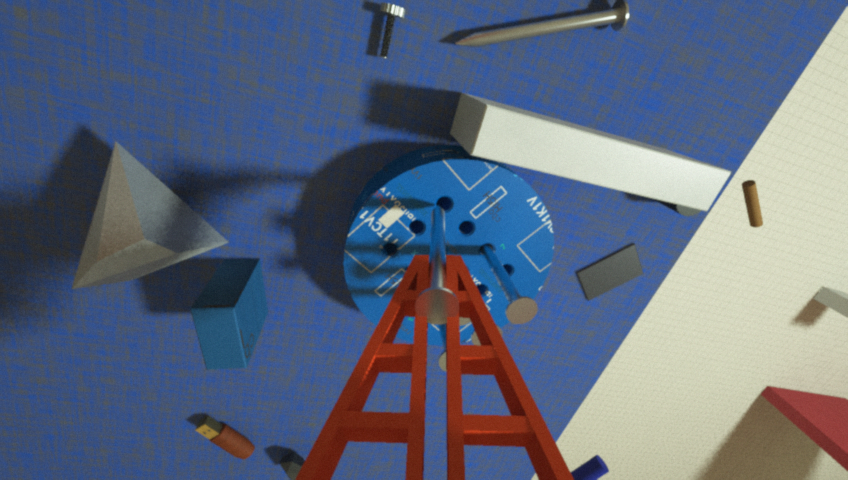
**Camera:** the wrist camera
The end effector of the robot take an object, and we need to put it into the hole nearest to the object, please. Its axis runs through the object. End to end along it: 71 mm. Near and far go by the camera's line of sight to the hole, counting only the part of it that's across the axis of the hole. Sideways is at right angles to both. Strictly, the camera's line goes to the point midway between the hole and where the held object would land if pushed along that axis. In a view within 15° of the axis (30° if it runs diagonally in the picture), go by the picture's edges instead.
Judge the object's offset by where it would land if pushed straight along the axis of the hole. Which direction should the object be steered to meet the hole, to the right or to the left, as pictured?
It should be steered to the right.
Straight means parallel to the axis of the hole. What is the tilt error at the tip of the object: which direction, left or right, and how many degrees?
Right, 9°
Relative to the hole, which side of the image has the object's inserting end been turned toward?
Right
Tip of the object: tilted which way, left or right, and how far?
9° to the right
